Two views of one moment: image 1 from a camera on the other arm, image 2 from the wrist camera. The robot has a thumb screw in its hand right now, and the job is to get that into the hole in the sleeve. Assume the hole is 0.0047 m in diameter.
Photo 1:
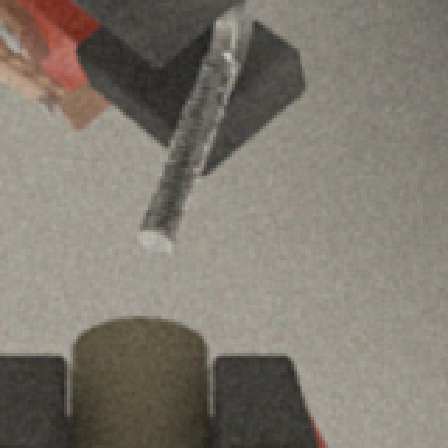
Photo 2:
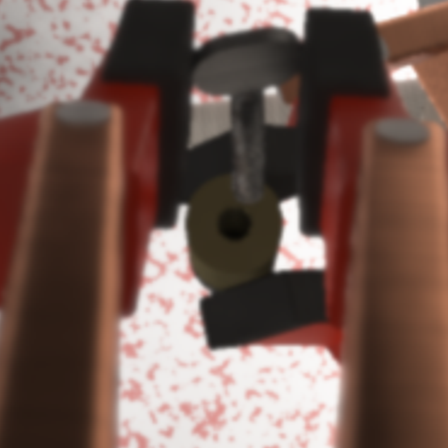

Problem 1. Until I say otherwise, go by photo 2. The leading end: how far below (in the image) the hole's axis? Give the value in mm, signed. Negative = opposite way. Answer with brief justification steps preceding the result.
Leading end at (248, 190), hole at (234, 223)
Gap along the axis ≈ 11.9 mm
Pushed straight in, it lands at (246, 209)
Its miss has a component of 14.4 px toward the top of the picture
Scale that way ≈ 7.34 px/mm
Offset = 14.4 / 7.34 = 2.0 mm
Final answer: -2.0
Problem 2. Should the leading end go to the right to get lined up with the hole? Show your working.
Leading end at (248, 190), hole at (234, 223)
Gap along the axis ≈ 11.9 mm
Pushed straight in, it lands at (246, 209)
Its miss has a component of 12.4 px to the right
Scale that way ≈ 7.43 px/mm
Offset = 12.4 / 7.43 = 1.7 mm
Final answer: no
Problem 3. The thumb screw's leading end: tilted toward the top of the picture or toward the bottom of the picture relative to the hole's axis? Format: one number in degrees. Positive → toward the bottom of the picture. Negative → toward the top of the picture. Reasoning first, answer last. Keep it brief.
Leading end at (248, 190)
30 mm back along its center line: (246, 49)
If it were straight, that would be at (253, 129)
The difference has a component of 84.4 px toward the top of the picture
At about 9.08 px/mm, that's 84.4 / 9.08 = 9.3 mm
Its tail end leans asin(9.3 / 30) = 18° that way, so its leading end points toward the bottom of the picture
Final answer: 18
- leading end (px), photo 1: (155, 241)
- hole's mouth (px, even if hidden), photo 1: (140, 353)
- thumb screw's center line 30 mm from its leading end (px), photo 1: (238, 18)
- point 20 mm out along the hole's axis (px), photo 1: (140, 188)
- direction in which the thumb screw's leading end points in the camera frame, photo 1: [-0.31, 0.85, -0.42]
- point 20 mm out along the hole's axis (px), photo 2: (235, 192)
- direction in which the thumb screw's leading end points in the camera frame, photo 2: [-0.01, 0.58, 0.81]
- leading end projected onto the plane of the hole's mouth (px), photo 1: (155, 342)
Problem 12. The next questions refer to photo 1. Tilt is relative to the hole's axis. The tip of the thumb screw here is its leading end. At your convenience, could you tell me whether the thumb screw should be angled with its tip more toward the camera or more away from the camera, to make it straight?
Toward
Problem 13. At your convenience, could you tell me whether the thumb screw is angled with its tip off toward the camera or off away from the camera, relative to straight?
Away
